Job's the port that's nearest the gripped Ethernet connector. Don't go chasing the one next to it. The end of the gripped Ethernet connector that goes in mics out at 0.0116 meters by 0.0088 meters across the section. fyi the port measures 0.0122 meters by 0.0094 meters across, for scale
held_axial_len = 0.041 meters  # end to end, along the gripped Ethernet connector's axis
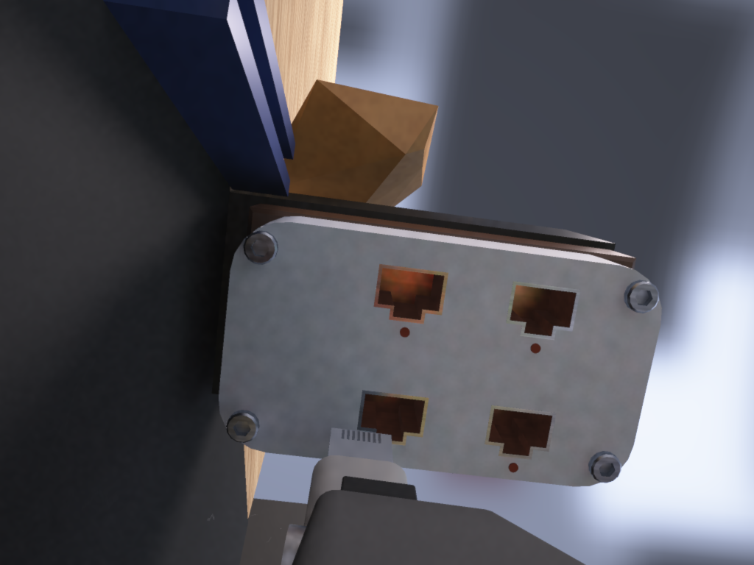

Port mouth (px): (392, 413)
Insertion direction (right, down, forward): [-0.03, -0.18, 0.98]
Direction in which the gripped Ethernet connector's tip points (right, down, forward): [-0.02, -0.25, 0.97]
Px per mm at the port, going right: 4.9
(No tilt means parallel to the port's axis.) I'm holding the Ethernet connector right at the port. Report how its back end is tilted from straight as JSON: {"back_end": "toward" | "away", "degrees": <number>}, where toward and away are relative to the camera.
{"back_end": "away", "degrees": 4.1}
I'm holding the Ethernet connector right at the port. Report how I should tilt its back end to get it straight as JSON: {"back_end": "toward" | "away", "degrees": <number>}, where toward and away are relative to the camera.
{"back_end": "toward", "degrees": 4.1}
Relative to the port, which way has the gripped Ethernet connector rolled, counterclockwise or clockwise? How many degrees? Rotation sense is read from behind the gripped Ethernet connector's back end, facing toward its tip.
Clockwise, 0.6°
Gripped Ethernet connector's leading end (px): (359, 445)
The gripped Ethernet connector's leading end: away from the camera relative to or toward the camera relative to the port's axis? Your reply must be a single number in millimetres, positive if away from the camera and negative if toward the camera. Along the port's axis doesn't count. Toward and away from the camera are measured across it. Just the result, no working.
+3.6
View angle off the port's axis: 22.5°
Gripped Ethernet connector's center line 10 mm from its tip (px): (358, 474)
